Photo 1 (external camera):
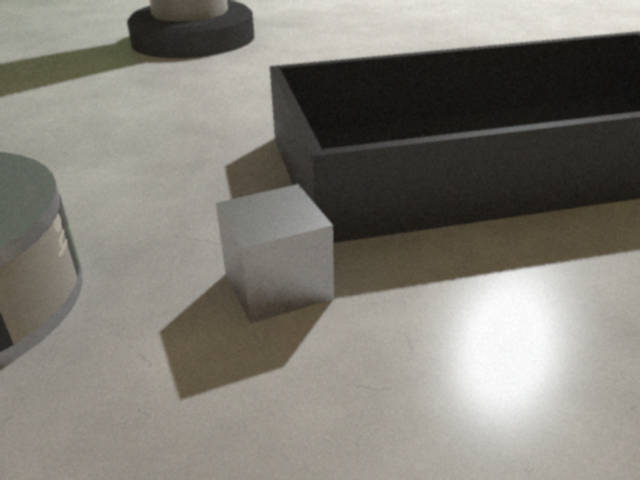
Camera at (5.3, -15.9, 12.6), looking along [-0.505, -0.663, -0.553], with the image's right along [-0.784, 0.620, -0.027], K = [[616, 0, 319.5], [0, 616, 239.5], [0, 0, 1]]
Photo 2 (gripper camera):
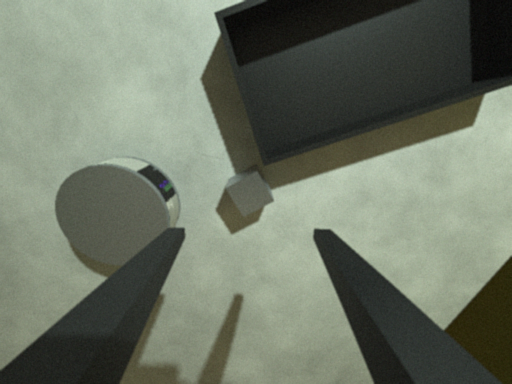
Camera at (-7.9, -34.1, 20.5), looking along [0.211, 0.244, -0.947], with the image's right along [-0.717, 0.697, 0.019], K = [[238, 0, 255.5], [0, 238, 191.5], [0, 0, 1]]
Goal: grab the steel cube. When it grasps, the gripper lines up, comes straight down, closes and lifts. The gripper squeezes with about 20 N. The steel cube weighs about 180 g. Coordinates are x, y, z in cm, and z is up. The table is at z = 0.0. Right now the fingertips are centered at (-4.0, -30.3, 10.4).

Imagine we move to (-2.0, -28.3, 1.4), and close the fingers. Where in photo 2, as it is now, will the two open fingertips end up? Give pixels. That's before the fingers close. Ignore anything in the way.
(214, 212) and (284, 212)

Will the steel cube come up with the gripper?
No
